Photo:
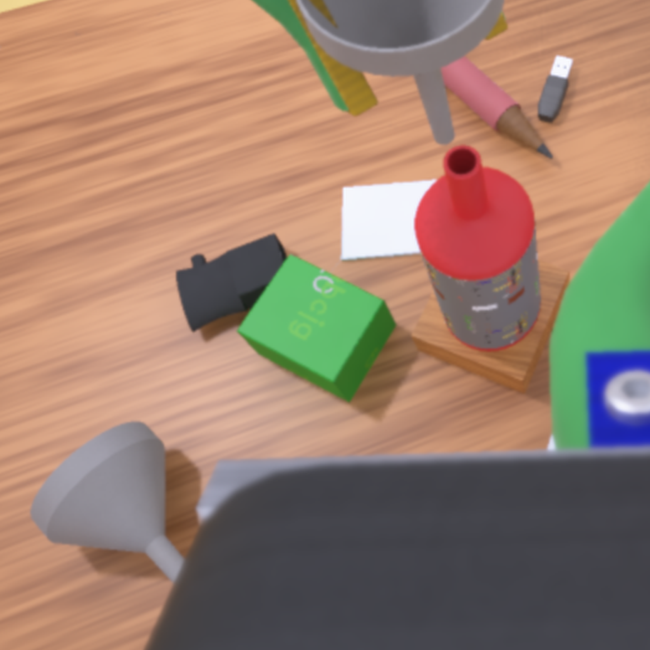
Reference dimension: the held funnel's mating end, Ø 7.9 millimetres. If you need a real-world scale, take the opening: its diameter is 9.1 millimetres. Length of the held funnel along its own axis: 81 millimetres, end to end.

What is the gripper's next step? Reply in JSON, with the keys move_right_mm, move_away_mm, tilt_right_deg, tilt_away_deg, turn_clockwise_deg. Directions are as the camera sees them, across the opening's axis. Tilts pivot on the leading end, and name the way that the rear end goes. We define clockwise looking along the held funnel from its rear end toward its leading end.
{"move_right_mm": 3.5, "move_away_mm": -4.7, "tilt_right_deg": 1, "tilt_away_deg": 0, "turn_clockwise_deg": 0}
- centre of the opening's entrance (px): [461, 161]
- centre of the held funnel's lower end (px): [444, 135]
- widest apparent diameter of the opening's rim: 30 px
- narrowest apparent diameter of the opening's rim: 26 px
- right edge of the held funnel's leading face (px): [454, 133]
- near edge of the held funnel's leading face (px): [446, 144]
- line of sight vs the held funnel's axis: 30°
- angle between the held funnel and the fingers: 42°
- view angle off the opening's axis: 28°
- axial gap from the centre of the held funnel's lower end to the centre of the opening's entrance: 9.5 mm
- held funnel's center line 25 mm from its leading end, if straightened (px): [434, 92]
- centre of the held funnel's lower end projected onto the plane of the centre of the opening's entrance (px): [447, 150]
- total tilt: 1°
